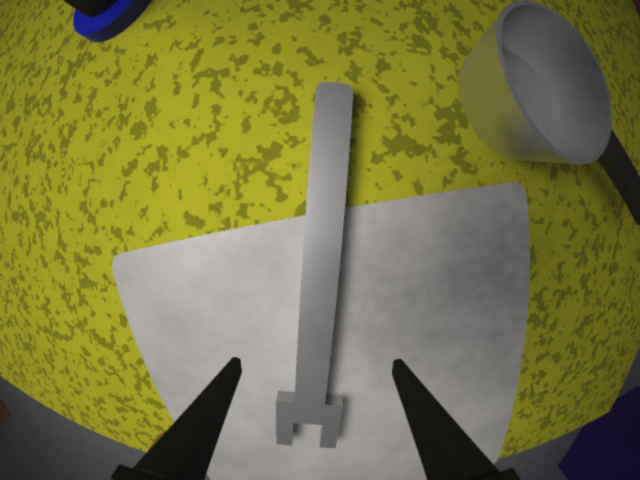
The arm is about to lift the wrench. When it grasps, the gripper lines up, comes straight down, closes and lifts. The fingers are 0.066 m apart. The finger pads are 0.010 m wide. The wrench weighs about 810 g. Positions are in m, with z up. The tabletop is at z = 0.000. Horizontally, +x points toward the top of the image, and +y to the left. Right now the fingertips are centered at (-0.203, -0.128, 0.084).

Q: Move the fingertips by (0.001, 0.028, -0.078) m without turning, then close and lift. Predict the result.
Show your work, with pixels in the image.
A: Open fingertips: (230, 299) and (325, 302)
Their height above the table: 0.005 m
Way in: a finger hits the wrench at (327, 301).
Answer: A finger hits the wrench on the way in.
